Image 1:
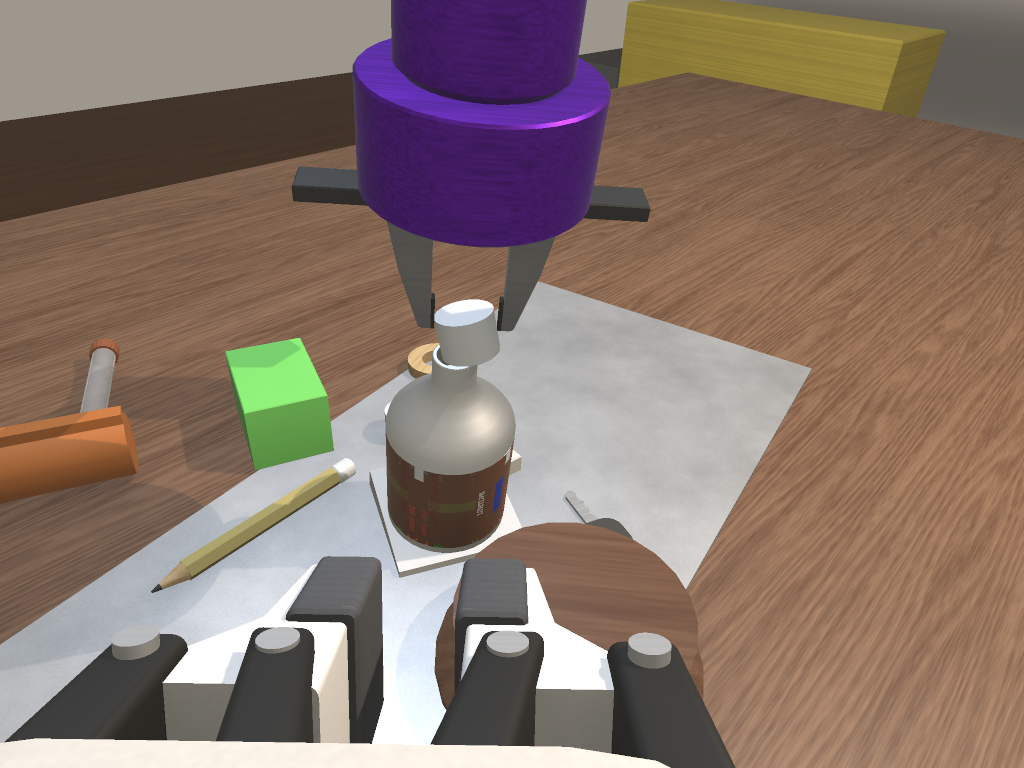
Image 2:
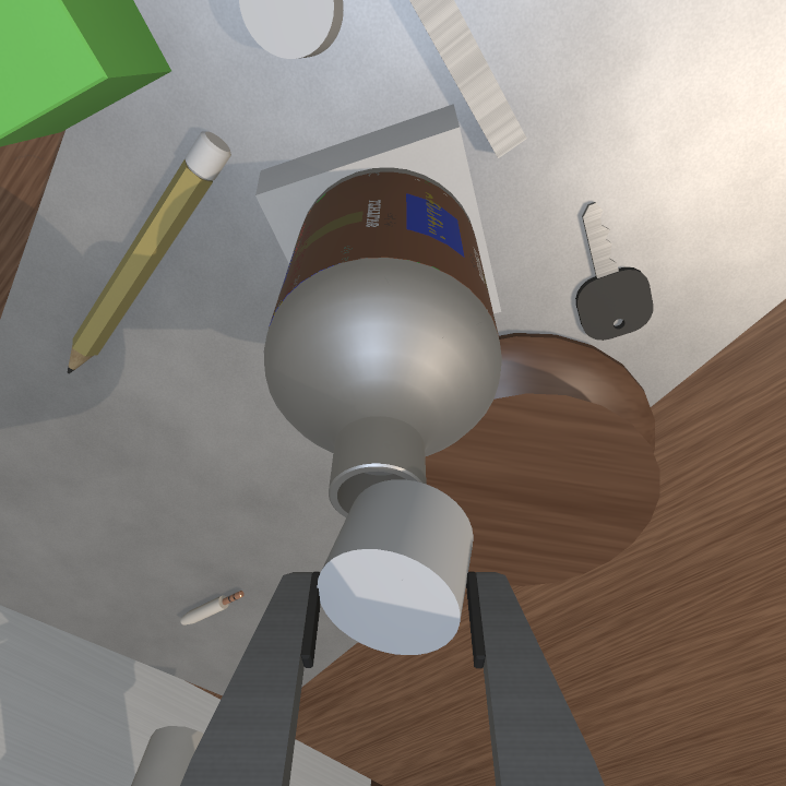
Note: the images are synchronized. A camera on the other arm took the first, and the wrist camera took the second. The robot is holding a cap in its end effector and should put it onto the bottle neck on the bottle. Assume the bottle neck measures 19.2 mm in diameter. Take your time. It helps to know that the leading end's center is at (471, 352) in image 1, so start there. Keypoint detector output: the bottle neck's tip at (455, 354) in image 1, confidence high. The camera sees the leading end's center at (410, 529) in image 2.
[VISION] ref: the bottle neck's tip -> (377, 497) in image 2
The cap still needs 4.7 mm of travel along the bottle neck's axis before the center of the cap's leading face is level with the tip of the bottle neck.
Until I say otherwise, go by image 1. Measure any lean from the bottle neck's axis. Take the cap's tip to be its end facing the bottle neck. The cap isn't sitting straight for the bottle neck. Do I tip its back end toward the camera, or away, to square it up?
Toward
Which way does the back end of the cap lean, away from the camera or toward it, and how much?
Away from the camera, 12 degrees.
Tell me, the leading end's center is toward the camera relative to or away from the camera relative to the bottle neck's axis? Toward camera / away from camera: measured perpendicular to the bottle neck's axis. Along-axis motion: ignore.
Toward
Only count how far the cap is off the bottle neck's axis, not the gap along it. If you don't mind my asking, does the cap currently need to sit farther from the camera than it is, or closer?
farther
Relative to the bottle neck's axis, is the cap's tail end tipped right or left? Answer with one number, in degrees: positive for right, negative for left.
-14
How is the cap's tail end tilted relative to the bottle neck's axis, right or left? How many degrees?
Left, 14 degrees
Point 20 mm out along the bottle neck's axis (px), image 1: (457, 316)
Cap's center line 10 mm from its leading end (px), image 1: (467, 330)
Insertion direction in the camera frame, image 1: [-0.10, 0.74, 0.67]
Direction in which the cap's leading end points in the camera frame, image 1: [0.14, 0.85, 0.50]
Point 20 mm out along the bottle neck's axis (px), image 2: (373, 594)
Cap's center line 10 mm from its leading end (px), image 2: (398, 568)
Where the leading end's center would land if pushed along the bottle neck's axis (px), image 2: (410, 509)
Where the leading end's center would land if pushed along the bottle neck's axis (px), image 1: (470, 361)
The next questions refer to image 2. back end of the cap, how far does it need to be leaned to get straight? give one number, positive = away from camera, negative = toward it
+12°
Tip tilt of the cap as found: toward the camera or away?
As found, the tip is tilted 12° away from the camera.
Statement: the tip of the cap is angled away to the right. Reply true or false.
true
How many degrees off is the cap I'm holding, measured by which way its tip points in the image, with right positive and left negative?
13°
